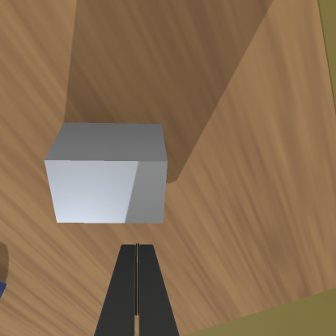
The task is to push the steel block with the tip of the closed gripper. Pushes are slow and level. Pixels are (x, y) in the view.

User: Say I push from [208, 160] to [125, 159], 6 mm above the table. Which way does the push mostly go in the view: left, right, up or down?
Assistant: left

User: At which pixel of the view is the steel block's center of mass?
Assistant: [111, 171]

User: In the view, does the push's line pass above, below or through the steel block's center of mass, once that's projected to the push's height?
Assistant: Through it

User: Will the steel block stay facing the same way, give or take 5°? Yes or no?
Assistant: Yes
